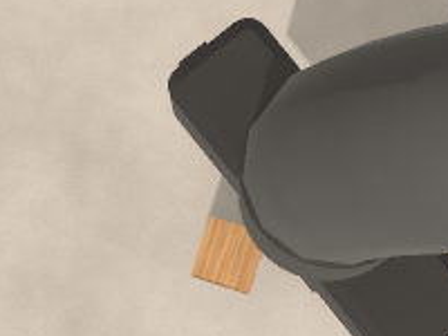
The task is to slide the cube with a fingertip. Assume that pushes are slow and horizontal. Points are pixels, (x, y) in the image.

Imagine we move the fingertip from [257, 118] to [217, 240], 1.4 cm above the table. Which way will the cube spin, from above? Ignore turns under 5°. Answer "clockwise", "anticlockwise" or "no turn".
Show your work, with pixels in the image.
In the image, it goes mostly down.
The center of mass is at [229, 256].
The push's line passes left of the center of mass.
Pushing down, left of the center of mass, turns it counterclockwise.
Answer: anticlockwise
